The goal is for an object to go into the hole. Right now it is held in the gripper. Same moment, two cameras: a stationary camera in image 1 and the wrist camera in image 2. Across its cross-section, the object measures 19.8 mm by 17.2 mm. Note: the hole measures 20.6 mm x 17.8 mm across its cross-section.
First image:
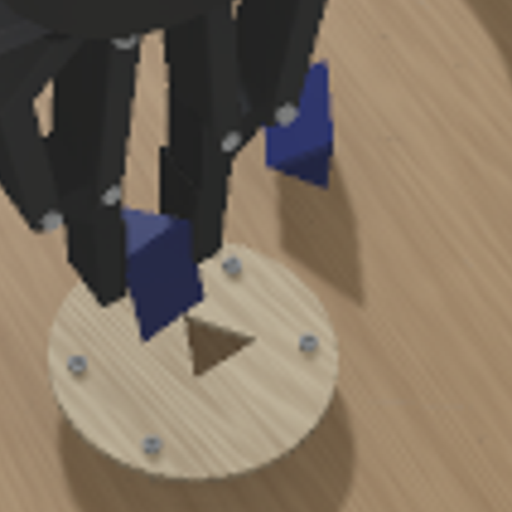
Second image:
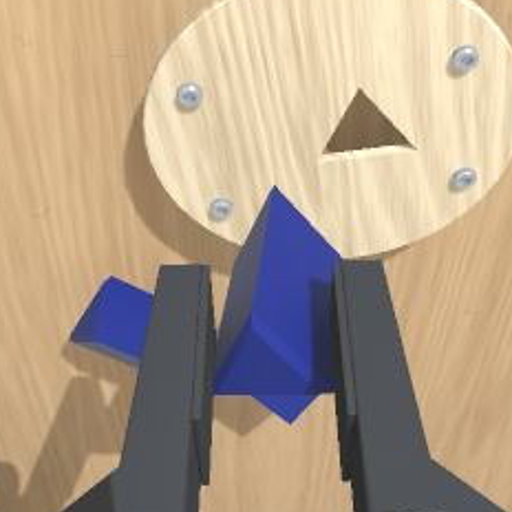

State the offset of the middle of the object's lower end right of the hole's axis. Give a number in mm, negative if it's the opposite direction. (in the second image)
-16.5
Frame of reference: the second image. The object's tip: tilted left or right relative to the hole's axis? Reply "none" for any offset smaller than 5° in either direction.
Right
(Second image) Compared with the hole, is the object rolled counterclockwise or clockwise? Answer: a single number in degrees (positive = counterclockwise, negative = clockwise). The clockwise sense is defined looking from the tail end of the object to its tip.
0.2
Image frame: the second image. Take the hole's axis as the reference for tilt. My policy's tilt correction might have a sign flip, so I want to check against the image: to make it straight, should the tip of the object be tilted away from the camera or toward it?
The tip should be tilted toward the camera.
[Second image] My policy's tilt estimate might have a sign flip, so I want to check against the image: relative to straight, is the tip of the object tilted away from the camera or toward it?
The tip is tilted away from the camera.
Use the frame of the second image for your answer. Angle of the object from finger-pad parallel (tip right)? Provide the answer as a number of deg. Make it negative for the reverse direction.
7.3
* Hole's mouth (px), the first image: [211, 344]
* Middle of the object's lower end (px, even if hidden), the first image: [160, 311]
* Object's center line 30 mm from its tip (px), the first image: [142, 230]
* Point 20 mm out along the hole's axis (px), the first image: [216, 295]
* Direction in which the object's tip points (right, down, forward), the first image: [0.18, 0.49, 0.85]
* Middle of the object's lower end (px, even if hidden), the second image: [284, 232]
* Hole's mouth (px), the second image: [364, 134]
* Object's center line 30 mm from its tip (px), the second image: [263, 369]
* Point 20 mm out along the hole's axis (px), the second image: [376, 207]
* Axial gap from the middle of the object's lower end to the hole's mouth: 24.9 mm
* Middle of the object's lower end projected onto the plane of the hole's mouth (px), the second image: [280, 138]
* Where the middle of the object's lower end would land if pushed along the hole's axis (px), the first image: [157, 371]
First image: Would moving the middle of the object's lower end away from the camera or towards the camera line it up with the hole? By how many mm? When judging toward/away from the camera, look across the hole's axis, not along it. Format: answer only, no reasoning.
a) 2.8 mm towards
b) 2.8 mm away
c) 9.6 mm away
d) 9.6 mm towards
c
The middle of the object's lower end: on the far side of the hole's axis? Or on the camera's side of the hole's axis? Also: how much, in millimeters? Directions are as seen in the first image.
Camera's side, 9.6 mm
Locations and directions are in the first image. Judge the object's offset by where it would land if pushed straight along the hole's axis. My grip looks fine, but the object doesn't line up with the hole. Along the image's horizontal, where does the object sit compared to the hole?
To the left of it.
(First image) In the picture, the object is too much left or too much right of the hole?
Too much left
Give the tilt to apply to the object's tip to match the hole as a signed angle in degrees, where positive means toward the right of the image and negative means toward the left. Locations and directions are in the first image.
-10.1°
